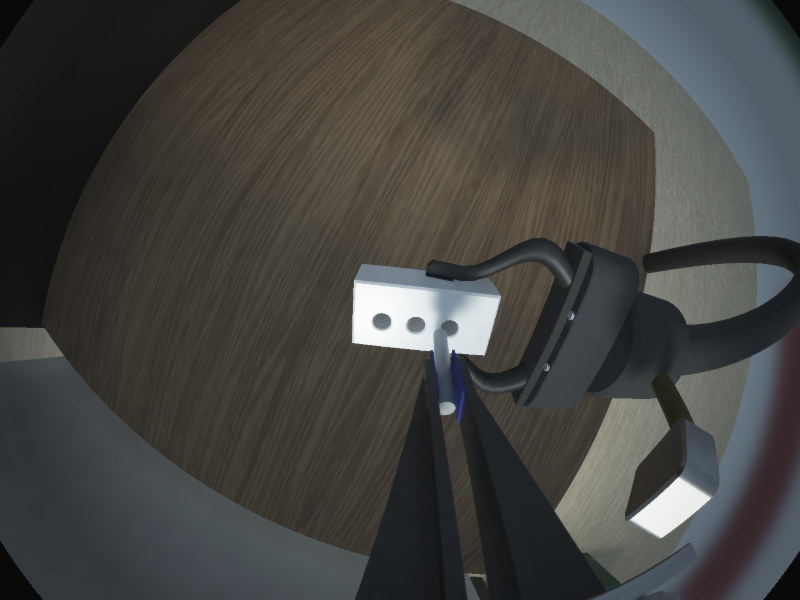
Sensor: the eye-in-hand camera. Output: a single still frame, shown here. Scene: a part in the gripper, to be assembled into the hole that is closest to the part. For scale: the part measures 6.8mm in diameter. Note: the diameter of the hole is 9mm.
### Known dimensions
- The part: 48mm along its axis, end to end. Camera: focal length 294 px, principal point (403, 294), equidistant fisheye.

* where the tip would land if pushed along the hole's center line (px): (439, 331)
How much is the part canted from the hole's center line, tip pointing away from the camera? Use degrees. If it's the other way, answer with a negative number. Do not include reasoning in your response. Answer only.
0
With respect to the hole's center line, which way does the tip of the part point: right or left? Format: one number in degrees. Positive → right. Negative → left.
2
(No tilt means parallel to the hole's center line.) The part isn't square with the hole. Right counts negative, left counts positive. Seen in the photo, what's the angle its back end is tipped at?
2°
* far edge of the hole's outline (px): (451, 336)
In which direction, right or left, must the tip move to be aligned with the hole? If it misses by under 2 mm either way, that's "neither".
right
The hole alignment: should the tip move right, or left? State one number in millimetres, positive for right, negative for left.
5.2
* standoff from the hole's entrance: 2.5 mm
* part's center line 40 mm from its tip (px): (444, 392)
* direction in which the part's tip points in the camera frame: [0.06, -0.42, 0.90]
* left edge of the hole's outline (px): (440, 330)
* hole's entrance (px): (449, 328)
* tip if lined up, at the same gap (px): (450, 331)
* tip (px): (439, 334)
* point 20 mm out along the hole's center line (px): (455, 352)
